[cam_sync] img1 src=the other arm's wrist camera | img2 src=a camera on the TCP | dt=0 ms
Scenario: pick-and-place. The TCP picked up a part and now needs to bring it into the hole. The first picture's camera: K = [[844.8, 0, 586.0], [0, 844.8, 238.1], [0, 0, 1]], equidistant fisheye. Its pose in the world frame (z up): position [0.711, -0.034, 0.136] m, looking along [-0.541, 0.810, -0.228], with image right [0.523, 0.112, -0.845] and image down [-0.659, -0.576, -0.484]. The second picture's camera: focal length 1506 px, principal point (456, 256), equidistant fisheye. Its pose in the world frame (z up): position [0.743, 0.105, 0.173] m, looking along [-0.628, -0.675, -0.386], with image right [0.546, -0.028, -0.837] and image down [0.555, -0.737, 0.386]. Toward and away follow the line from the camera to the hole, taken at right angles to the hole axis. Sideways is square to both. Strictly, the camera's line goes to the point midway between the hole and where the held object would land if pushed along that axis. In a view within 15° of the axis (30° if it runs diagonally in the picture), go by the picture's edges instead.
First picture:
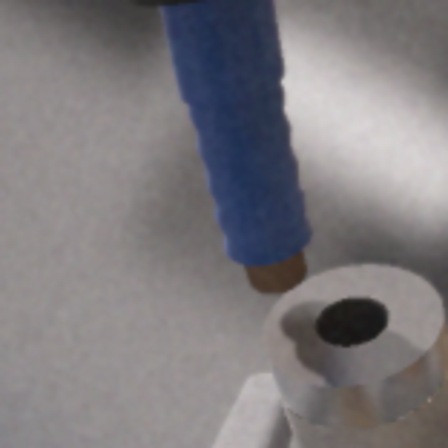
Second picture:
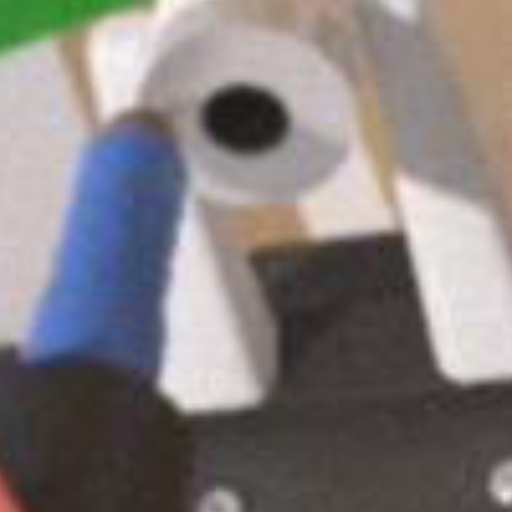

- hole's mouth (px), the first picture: (352, 320)
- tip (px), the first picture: (278, 276)
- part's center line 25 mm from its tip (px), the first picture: (227, 59)
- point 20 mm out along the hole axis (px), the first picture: (317, 154)
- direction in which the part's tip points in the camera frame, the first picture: [0.00, 0.81, 0.58]
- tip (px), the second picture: (141, 135)
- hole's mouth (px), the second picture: (245, 120)
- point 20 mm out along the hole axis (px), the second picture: (223, 278)
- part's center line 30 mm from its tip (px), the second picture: (86, 399)
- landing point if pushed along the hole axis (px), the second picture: (147, 109)
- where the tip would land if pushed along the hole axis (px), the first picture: (285, 303)

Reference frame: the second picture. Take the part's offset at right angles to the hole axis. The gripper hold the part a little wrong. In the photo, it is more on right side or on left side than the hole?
Left side
